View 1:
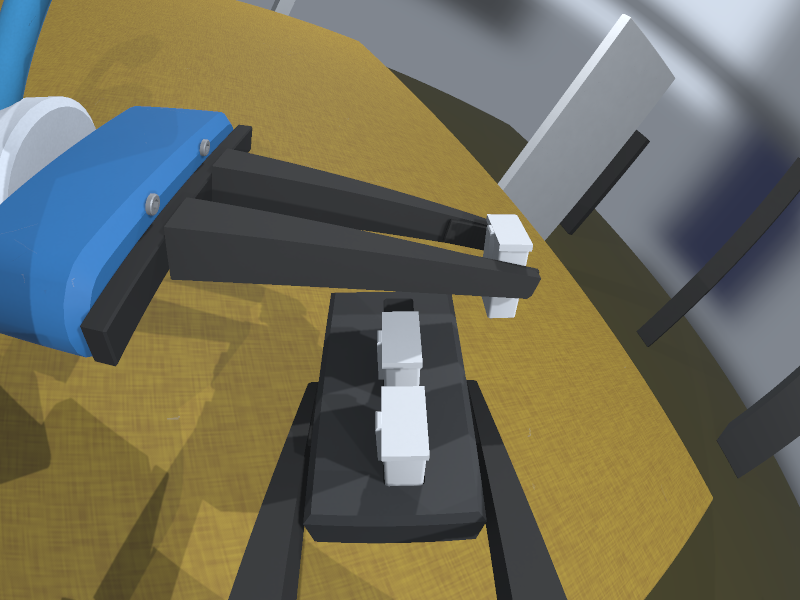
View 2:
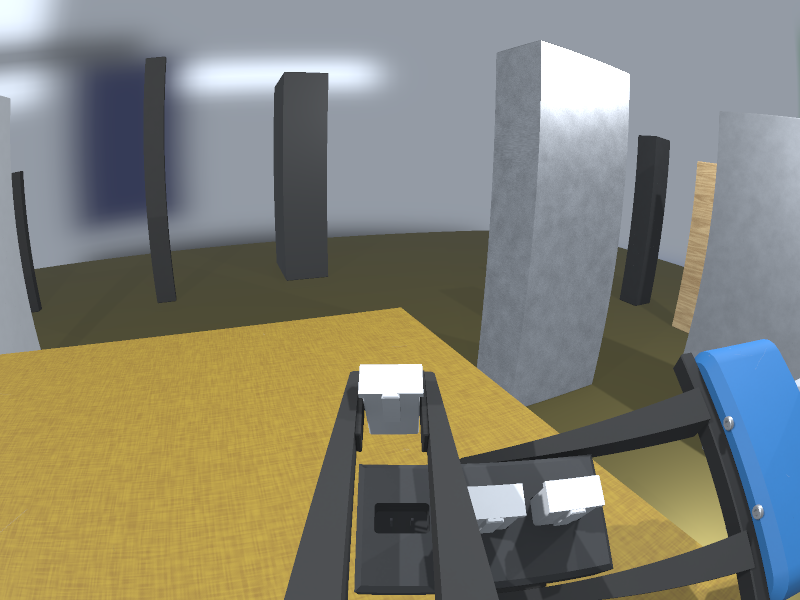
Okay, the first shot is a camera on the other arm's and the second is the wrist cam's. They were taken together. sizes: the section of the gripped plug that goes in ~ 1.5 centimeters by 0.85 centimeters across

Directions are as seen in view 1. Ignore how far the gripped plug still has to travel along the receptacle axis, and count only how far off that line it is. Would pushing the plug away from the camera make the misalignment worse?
Yes

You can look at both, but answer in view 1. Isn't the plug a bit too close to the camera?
No

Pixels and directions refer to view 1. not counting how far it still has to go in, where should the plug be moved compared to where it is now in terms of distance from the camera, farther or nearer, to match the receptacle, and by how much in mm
nearer, 7.9 mm

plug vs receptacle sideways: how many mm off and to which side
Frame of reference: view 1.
29.0 mm, right

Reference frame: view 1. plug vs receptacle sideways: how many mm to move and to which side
29.0 mm, left

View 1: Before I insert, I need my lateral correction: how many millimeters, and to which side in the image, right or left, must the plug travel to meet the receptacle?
29.0 mm, left

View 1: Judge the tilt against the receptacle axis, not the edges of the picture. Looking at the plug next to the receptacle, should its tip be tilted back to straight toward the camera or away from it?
Its tip should be tilted back away from the camera.

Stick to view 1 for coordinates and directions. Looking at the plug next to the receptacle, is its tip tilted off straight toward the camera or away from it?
Its tip is tilted off toward the camera.

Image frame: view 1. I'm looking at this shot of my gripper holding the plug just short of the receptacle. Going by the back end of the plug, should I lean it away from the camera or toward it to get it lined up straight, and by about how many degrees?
Toward the camera, 2°
